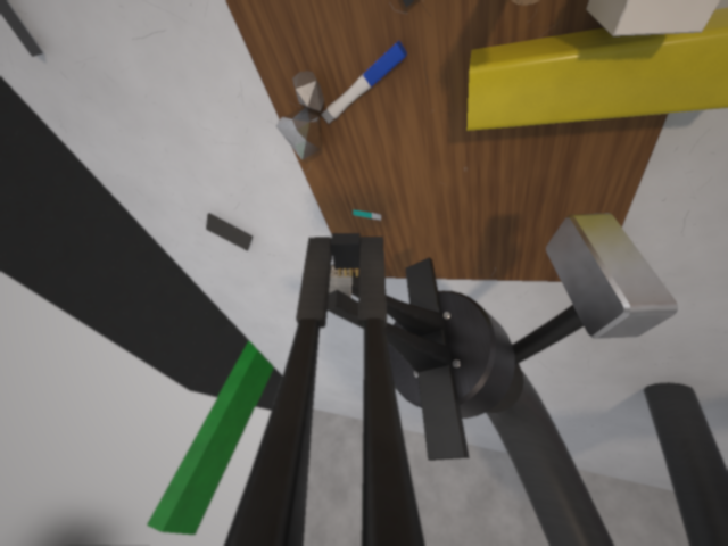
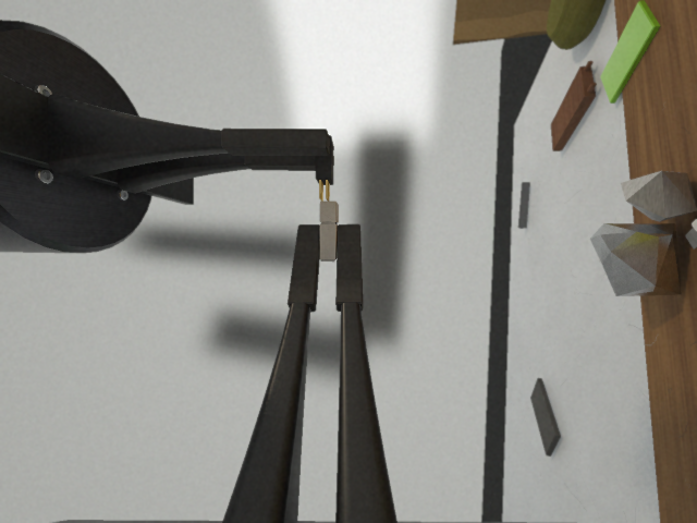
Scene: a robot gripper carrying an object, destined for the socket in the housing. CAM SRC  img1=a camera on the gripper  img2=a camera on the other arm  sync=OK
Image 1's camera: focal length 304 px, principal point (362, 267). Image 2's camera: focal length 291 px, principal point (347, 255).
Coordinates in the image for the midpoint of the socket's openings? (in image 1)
(339, 271)

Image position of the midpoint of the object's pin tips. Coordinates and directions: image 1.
(348, 273)

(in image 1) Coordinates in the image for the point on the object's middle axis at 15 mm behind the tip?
(346, 252)

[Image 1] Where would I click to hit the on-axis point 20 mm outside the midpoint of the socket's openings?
(338, 241)

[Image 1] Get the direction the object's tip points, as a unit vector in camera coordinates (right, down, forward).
[0.02, 0.61, 0.79]

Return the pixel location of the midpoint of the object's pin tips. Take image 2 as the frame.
(324, 200)

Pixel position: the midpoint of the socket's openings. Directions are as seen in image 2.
(329, 202)

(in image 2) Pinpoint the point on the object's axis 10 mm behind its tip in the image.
(324, 174)

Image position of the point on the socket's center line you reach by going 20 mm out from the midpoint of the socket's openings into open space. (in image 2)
(330, 152)

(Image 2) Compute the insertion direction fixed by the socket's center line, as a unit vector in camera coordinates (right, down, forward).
[-0.02, 1.00, 0.09]

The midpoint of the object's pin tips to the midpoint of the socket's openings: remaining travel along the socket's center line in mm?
0 mm

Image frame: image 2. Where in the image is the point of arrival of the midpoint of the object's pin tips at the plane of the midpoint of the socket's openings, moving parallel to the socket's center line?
(324, 201)

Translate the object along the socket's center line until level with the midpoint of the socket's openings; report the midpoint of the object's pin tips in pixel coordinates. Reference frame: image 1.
(348, 274)

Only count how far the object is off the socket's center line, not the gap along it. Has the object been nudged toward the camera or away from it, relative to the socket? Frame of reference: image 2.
Toward it

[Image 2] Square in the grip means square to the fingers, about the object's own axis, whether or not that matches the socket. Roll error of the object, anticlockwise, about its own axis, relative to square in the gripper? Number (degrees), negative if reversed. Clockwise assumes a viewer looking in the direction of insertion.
0.0

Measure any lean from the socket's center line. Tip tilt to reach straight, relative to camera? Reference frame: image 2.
3.7° away from the camera.

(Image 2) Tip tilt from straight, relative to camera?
3.7° toward the camera.

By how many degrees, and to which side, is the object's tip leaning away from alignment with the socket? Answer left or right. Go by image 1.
3.7 degrees, right

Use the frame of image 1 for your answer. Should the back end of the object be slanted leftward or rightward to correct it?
It should be slanted rightward.
